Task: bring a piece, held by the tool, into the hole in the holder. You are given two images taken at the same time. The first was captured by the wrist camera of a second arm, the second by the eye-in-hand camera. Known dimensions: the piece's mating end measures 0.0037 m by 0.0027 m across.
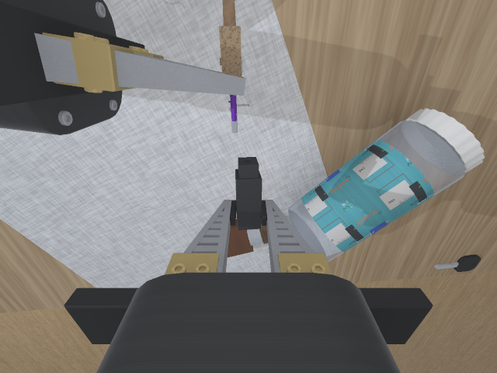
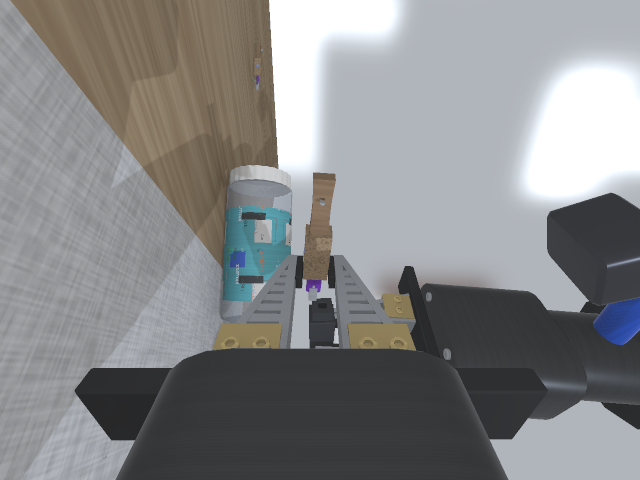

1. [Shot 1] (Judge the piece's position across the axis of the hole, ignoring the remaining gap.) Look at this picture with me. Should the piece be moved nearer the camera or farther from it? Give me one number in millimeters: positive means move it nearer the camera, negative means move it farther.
+4.8 mm
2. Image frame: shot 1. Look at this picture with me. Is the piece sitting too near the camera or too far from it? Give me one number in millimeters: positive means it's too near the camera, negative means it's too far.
-4.8 mm
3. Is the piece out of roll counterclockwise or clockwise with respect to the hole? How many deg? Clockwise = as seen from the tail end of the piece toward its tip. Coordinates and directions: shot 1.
Can't tell exactly from this view: probably between 29° clockwise and 3° counterclockwise. I'd look again from closer, or from another side.
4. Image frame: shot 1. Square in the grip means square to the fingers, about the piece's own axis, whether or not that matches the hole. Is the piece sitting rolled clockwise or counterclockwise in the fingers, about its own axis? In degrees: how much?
Unclear from this view: somewhere between 5° clockwise and 27° counterclockwise. A closer look or another angle would help.
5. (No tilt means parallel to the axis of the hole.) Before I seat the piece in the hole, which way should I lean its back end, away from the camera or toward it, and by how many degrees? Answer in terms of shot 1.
Away from the camera, by 3 degrees.
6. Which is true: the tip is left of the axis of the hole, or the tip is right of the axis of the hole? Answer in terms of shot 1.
Left
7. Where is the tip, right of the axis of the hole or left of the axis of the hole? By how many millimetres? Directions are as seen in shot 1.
Left, 5.9 mm
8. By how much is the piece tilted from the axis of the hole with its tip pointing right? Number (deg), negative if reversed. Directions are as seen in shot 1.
1
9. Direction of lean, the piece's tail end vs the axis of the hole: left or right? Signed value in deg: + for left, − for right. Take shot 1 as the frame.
1
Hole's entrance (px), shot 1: (247, 160)
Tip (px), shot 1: (234, 131)
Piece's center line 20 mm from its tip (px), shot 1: (232, 84)
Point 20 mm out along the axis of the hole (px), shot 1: (247, 117)
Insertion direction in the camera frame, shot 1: [0.00, 0.88, 0.48]
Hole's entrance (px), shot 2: (322, 305)
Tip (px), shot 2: (312, 298)
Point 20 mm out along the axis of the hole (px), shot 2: (323, 278)
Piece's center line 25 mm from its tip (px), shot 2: (316, 259)
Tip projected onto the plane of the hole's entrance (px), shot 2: (312, 315)
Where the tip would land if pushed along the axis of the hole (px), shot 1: (235, 157)
